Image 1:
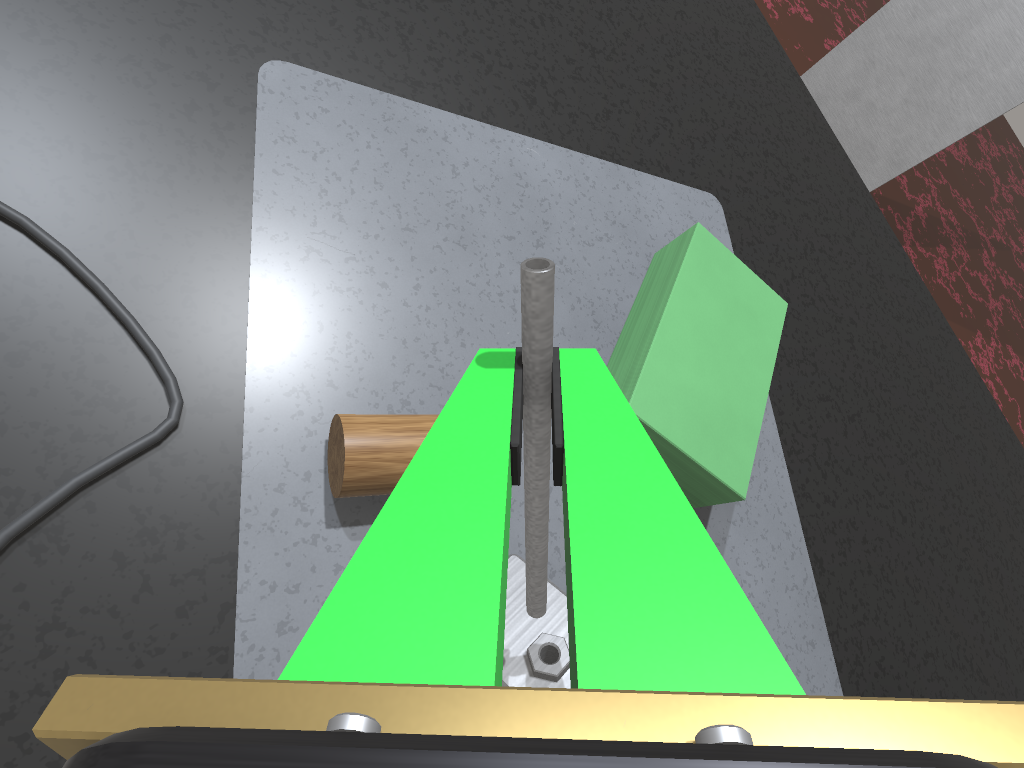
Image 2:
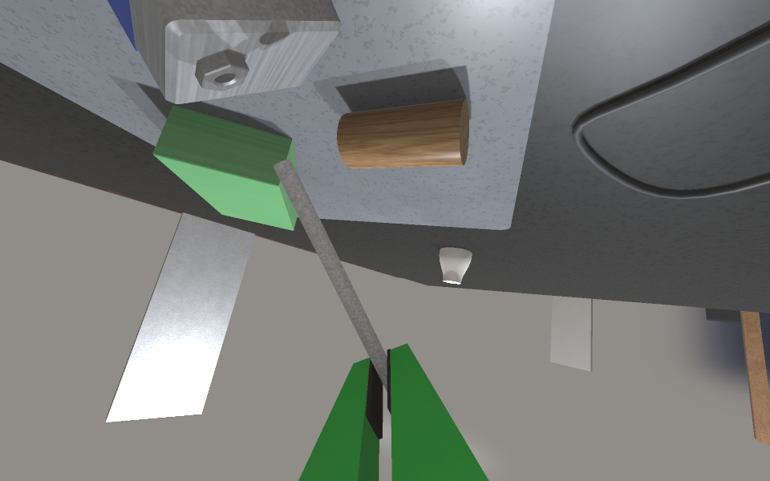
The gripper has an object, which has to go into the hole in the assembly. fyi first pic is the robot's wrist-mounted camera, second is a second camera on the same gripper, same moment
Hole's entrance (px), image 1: [549, 653]
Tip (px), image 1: [536, 608]
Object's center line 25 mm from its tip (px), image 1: [536, 558]
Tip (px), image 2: [281, 162]
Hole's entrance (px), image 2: [226, 79]
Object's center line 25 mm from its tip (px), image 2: [316, 231]
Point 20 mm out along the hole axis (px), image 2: [258, 142]
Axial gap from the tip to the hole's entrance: 29 mm
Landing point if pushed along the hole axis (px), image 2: [237, 72]
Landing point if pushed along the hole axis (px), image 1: [536, 656]
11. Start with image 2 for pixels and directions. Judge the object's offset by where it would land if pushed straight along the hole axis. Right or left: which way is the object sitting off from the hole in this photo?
right
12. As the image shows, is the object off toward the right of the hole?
Yes
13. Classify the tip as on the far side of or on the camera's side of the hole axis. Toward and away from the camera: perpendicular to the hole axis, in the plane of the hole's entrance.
Camera's side
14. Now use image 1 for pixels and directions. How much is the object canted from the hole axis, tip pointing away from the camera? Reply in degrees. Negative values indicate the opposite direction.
0.0
